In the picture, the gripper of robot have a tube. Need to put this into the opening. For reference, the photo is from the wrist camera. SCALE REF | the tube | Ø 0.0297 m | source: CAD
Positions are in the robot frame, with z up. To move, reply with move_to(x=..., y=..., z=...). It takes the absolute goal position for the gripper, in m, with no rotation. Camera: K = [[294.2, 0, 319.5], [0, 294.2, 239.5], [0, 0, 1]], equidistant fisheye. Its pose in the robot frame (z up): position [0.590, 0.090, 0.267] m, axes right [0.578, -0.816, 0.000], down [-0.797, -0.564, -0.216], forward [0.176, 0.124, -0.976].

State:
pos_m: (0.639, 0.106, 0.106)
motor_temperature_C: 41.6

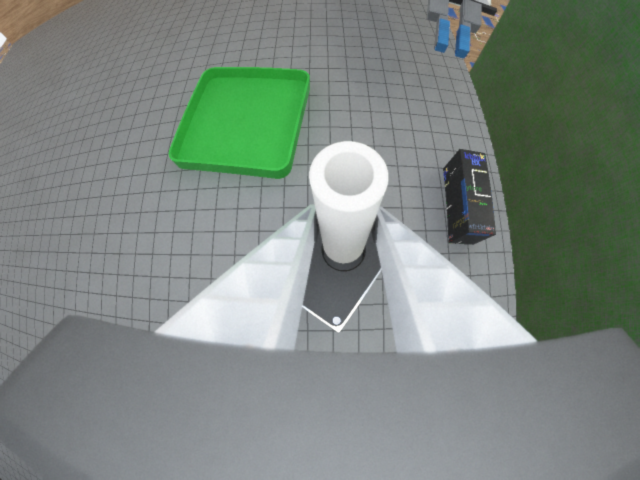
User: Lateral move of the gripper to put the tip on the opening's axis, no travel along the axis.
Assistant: move_to(x=0.639, y=0.106, z=0.106)
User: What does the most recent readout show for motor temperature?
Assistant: 41.6 C
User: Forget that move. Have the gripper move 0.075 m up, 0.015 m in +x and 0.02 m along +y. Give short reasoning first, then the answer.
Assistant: Now at (0.639, 0.106, 0.106)
Move by (0.015, 0.020, 0.075)
x: 0.639 + 0.015 = 0.654
y: 0.106 + 0.020 = 0.126
z: 0.106 + 0.075 = 0.181
=> move_to(x=0.654, y=0.126, z=0.181)
